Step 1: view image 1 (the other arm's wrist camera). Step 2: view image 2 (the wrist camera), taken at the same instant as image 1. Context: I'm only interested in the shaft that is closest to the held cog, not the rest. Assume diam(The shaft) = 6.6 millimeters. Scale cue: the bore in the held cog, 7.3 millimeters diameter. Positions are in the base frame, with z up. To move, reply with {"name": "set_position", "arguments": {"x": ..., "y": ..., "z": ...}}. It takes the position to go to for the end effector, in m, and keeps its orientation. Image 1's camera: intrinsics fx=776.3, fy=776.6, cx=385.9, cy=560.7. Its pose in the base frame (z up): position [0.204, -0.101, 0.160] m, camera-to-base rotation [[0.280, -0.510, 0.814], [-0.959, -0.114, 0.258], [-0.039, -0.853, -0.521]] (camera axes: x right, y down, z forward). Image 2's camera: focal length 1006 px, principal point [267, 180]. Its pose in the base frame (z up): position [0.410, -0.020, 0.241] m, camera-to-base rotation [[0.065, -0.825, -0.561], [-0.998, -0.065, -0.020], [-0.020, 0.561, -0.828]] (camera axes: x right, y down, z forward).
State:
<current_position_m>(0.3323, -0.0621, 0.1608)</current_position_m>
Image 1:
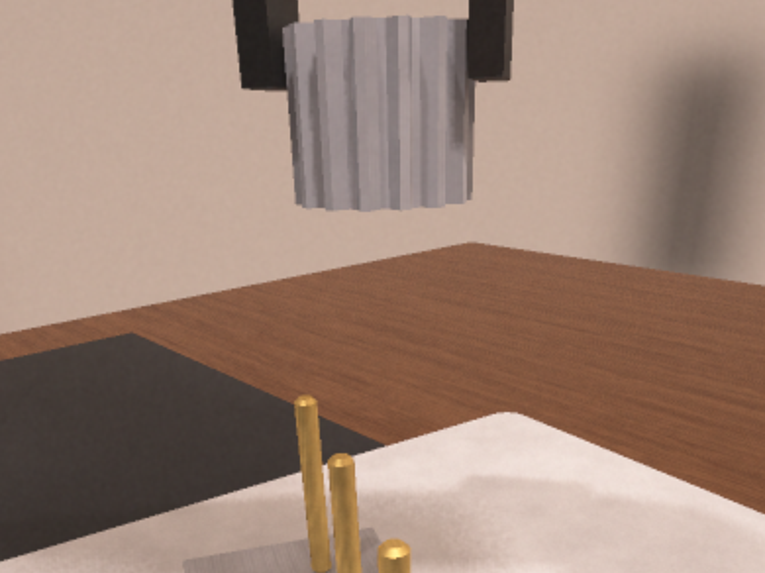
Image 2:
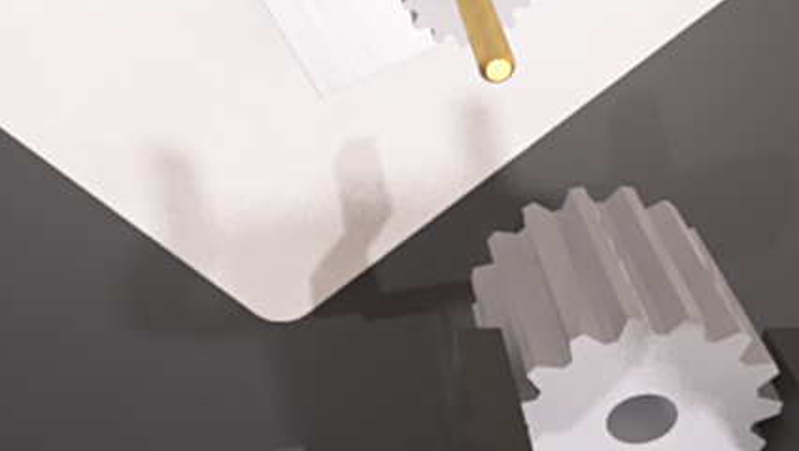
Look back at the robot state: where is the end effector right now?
(0.3323, -0.0621, 0.1608)

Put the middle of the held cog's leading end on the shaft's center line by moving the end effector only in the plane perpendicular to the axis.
{"name": "set_position", "arguments": {"x": 0.3291, "y": -0.0625, "z": 0.1608}}
